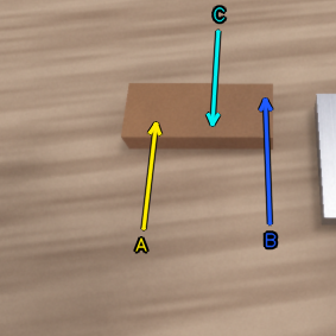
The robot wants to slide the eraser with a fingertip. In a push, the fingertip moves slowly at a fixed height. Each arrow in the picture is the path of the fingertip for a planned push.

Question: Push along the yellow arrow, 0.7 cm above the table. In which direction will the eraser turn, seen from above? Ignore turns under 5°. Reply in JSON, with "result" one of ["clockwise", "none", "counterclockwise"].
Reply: {"result": "clockwise"}
